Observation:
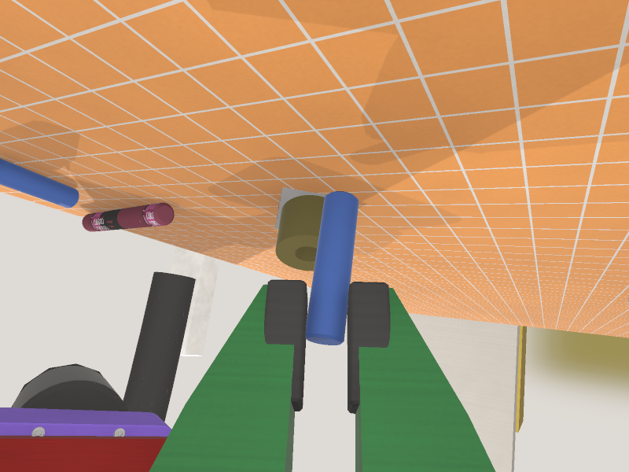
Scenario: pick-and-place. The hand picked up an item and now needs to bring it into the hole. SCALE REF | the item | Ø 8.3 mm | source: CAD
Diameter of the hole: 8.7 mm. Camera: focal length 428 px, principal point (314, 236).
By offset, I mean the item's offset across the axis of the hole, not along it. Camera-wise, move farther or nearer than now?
Farther
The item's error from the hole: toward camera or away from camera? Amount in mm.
Toward camera, 33.6 mm.
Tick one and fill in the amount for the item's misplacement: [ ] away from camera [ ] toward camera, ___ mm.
Toward camera, 33.6 mm
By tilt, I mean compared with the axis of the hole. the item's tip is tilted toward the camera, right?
yes
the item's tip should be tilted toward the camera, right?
no
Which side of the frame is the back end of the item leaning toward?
Left
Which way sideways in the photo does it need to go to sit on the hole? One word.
left
